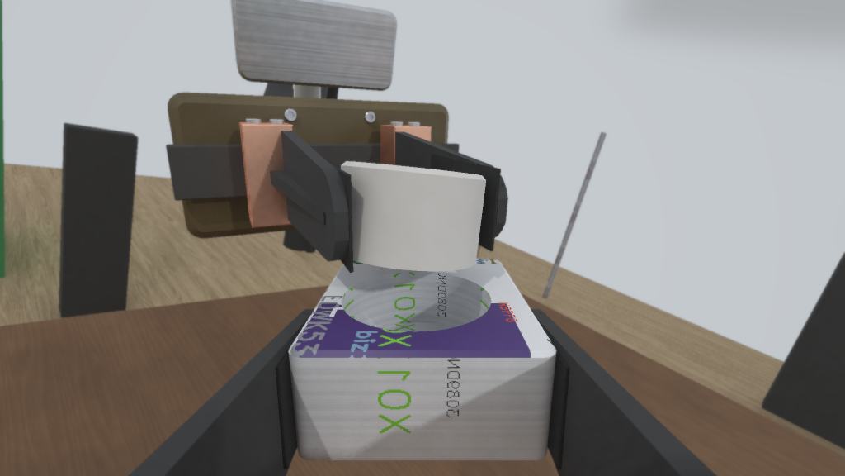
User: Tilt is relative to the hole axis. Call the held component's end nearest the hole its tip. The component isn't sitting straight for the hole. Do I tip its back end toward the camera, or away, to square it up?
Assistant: Toward
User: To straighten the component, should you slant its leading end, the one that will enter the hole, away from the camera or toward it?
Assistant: away
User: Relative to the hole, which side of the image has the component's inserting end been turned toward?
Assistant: Left
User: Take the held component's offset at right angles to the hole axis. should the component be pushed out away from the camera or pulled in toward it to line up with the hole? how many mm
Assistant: pulled in toward the camera, 6 mm
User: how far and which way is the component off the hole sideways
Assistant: 3 mm left
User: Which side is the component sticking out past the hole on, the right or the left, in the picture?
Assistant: left
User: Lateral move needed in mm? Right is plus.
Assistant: 3 mm
